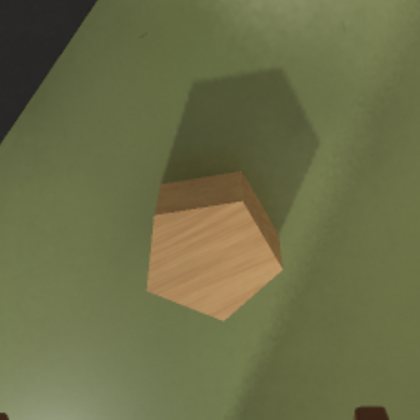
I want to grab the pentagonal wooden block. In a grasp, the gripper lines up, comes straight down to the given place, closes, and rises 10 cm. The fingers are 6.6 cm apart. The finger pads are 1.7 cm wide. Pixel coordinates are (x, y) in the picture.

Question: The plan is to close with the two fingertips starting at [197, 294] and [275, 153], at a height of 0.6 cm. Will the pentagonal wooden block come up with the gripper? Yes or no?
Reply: Yes
